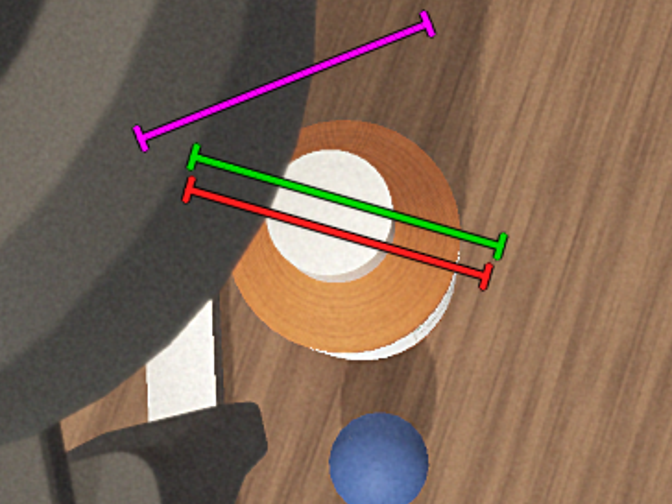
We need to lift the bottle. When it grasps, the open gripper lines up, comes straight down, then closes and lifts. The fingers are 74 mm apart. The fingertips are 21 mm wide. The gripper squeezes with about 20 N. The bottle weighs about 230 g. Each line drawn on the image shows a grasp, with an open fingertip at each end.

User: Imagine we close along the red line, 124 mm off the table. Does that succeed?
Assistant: Yes.
